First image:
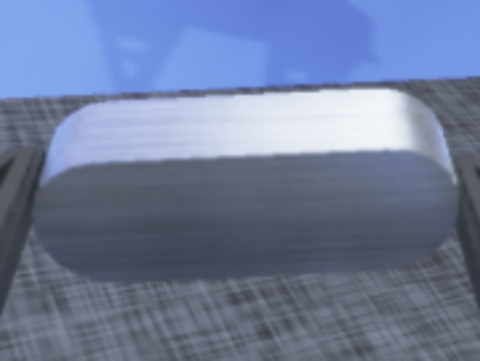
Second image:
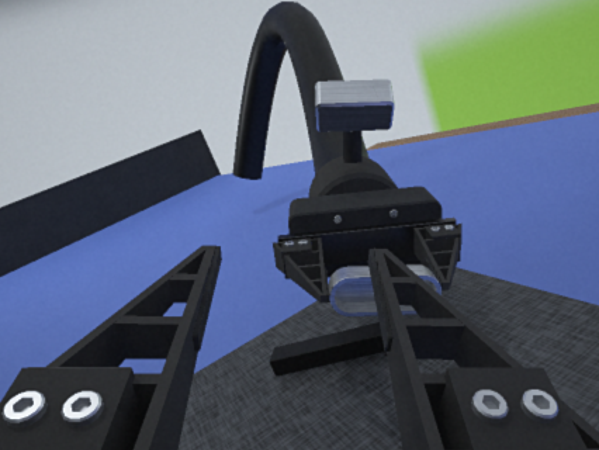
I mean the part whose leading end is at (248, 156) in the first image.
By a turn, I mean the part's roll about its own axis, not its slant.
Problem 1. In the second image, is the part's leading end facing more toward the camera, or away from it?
Toward
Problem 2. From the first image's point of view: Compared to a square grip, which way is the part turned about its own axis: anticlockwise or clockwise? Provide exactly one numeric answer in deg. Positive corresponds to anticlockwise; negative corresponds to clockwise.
5
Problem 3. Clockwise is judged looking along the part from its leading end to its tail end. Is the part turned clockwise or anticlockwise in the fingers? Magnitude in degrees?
Clockwise, 5°
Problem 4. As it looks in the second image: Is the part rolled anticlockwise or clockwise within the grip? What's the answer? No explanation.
Clockwise
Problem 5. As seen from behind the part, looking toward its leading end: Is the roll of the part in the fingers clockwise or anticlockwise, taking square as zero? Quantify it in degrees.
Anticlockwise, 5°
